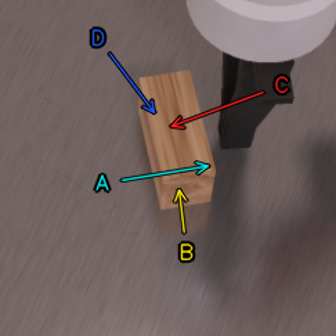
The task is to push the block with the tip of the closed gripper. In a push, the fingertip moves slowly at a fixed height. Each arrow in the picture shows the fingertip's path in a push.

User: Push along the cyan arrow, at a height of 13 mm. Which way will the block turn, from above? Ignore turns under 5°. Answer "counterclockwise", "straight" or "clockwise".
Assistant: counterclockwise
